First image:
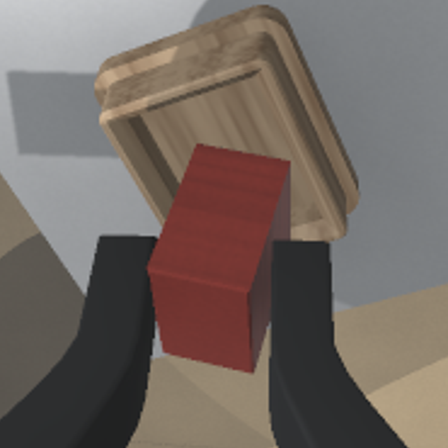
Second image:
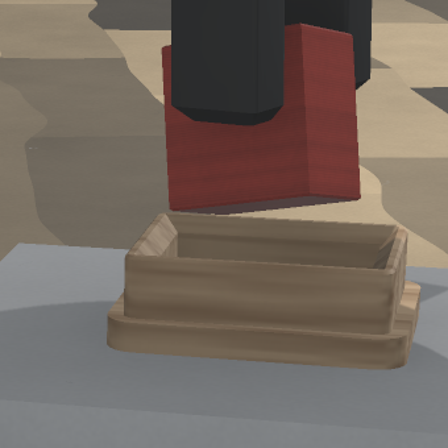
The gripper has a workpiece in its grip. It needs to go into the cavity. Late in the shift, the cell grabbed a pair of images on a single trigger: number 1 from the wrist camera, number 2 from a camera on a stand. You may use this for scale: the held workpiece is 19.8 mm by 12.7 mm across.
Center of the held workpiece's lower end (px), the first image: [246, 197]
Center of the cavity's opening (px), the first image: [226, 179]
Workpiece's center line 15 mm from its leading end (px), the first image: [215, 287]
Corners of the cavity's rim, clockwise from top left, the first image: [124, 127], [253, 84], [323, 227], [203, 261]
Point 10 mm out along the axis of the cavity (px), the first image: [222, 225]
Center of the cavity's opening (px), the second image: [269, 240]
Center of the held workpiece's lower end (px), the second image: [264, 205]
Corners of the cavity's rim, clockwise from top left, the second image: [178, 217], [382, 229], [369, 264], [152, 251]
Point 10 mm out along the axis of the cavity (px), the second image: [272, 161]
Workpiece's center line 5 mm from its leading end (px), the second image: [262, 165]
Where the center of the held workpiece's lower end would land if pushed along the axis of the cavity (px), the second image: [263, 245]
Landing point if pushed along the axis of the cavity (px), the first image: [247, 175]

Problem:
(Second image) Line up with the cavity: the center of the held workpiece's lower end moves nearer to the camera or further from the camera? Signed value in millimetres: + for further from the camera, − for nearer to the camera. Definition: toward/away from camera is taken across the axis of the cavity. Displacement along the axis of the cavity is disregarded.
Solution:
+3.0

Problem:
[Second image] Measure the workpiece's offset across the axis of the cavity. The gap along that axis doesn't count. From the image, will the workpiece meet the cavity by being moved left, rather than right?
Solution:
No

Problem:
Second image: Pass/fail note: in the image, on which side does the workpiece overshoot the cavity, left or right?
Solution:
Left

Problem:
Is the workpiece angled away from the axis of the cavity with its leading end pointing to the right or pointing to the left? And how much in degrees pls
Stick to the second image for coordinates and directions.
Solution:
Right, 5.1°

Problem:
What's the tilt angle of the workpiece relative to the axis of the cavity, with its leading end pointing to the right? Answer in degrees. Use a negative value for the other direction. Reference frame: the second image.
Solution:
+5.1

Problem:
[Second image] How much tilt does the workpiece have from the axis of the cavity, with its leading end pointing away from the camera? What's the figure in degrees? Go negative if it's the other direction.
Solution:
-17.5

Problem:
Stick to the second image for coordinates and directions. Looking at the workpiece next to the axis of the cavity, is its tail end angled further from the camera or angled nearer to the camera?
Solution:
Further

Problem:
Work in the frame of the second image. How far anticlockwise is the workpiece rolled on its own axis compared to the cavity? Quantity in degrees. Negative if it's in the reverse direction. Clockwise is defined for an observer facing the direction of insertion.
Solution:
-23.1

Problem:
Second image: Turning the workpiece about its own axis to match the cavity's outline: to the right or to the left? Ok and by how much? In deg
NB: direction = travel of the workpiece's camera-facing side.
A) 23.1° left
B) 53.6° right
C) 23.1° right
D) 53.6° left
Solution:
C
